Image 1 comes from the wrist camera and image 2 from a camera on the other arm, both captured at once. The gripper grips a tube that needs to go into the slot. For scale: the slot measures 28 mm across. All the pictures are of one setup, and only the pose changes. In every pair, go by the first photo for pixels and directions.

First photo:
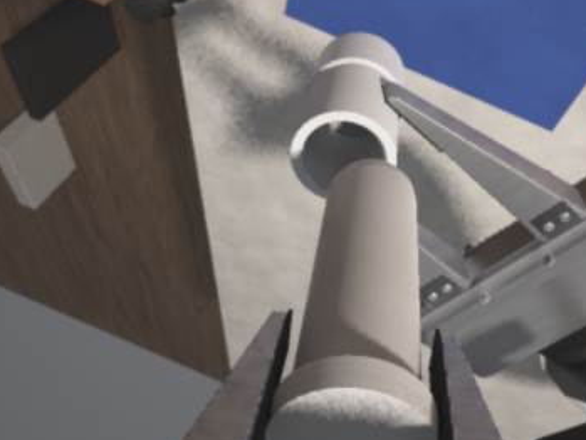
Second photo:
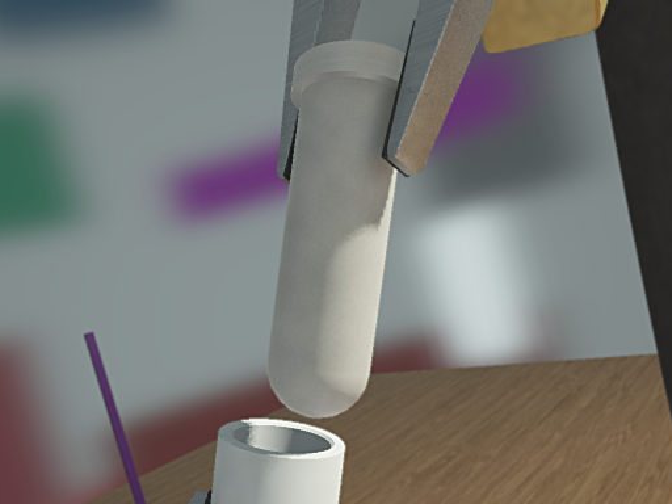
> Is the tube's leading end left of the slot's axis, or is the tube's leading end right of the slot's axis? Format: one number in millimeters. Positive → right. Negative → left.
10.7
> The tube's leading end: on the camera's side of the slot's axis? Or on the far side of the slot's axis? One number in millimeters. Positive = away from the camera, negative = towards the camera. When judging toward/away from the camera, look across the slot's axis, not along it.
0.2
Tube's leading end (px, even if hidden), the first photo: (373, 179)
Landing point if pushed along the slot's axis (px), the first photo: (374, 164)

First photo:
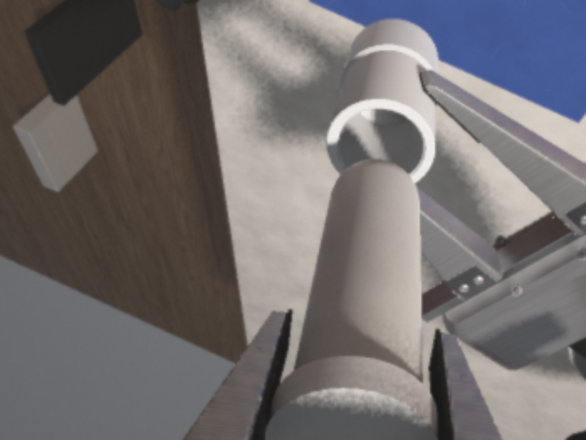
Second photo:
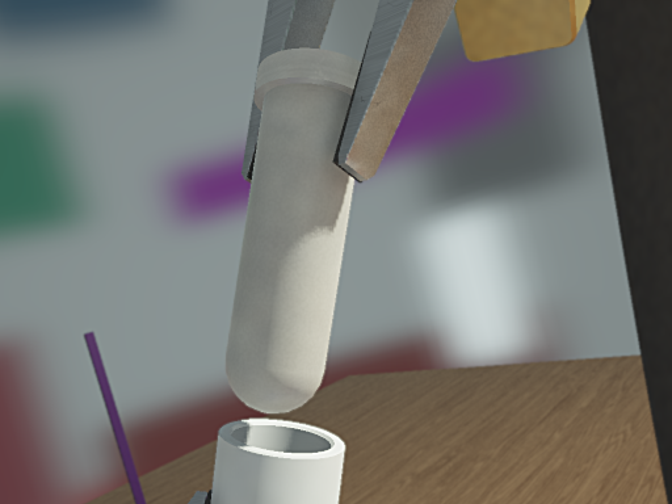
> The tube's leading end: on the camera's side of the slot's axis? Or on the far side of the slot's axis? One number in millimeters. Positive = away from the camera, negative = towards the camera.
6.8
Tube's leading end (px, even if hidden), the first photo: (376, 179)
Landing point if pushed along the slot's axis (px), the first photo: (378, 165)
